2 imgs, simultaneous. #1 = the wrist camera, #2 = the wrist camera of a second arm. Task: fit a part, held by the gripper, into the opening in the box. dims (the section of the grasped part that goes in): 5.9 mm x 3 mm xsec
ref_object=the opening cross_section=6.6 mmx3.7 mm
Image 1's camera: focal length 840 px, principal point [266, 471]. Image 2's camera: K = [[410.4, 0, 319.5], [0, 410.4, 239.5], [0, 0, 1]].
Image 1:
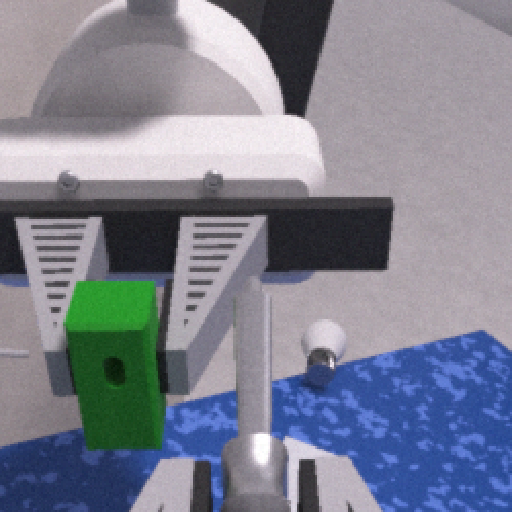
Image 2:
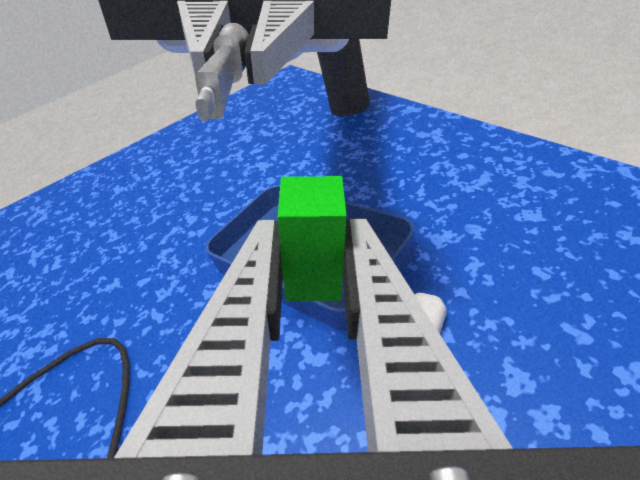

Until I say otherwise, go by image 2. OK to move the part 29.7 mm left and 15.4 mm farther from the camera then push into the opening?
Not yet. That move goes the wrong way. Tilt the part's back end 3.6° closer to the camera, pivoting on its tip. Move the part 29.7 mm right and 15.4 mm farther from the camera. Then guide it straight in.
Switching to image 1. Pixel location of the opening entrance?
[114, 372]
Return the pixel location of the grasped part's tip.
[252, 292]
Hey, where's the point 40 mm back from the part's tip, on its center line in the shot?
[255, 473]
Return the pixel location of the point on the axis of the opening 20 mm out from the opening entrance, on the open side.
[100, 442]
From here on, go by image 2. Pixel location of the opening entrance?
[309, 206]
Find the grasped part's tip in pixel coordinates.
[202, 110]
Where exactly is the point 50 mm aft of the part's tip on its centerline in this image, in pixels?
[232, 51]
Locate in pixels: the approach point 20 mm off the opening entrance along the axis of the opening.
[309, 164]
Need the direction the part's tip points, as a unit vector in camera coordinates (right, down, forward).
[0.02, 0.64, -0.77]
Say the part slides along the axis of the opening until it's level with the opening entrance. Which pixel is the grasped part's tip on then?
[194, 130]
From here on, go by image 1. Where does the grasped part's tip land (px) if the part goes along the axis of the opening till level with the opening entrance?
[252, 262]
